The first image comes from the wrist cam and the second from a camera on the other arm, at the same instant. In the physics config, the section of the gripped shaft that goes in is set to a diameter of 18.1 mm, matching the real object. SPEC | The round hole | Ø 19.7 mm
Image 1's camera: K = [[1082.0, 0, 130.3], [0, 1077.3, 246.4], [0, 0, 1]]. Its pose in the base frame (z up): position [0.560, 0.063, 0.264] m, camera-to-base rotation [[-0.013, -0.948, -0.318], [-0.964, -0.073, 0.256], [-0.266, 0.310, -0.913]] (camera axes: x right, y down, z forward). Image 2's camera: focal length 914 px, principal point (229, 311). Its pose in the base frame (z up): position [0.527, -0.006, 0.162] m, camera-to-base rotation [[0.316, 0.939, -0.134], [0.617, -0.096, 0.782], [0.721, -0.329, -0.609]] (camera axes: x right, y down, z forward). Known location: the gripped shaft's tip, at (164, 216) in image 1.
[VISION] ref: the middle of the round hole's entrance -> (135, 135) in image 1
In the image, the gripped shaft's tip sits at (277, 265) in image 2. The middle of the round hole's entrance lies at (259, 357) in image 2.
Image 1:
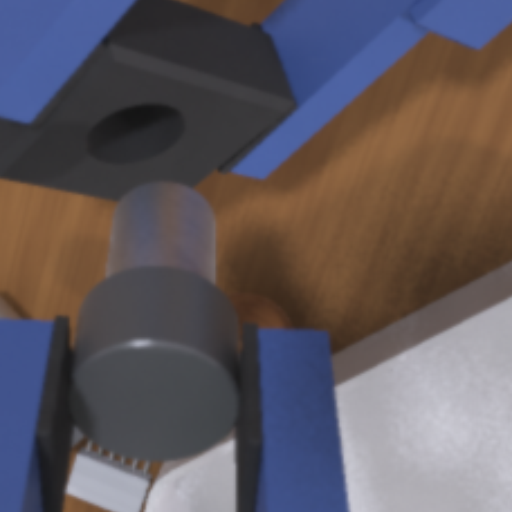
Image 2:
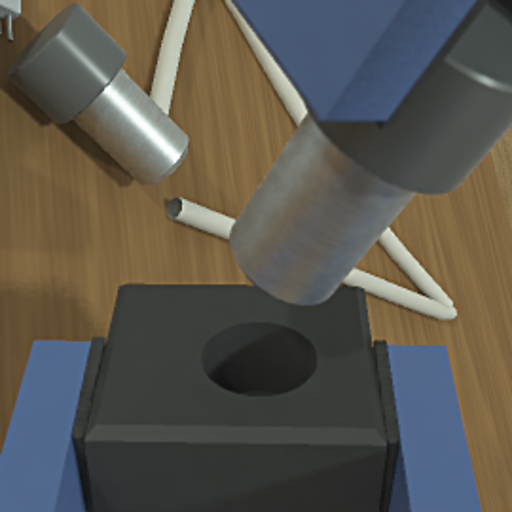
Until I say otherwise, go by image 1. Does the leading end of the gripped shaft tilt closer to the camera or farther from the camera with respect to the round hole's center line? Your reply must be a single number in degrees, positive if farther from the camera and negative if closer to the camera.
27
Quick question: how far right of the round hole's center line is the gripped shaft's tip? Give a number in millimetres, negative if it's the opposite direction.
0.9
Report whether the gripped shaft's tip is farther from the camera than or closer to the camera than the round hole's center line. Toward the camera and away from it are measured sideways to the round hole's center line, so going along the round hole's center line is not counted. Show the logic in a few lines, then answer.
Image 1: leading end at (164, 216), round hole at (135, 135)
Image 2: leading end at (277, 265), round hole at (259, 357)
Let g be the gap along the axis, d the offset away from image 1's camera, and s the offset to the right in image 1
s ≈ 0.9 mm
In image 1 it looks 15.4 mm out along the axis: 0.84 g + 0.54 d = 15.4
In image 2 it looks 2.6 mm across the axis (right is positive): -0.73 d - 0.68 s = 2.6
Solving: g = 21.2 mm, d = -4.4 mm
Final answer: Closer
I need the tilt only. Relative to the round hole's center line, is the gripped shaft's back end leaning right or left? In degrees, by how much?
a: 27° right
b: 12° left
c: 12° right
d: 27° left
b
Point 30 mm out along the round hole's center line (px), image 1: (174, 272)
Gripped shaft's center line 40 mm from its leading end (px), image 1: (154, 377)
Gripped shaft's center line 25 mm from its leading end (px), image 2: (366, 146)
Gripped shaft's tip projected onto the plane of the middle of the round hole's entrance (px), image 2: (275, 371)
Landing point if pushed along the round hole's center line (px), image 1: (137, 121)
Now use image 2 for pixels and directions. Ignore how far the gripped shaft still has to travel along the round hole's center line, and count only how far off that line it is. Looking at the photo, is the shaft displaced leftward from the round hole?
No
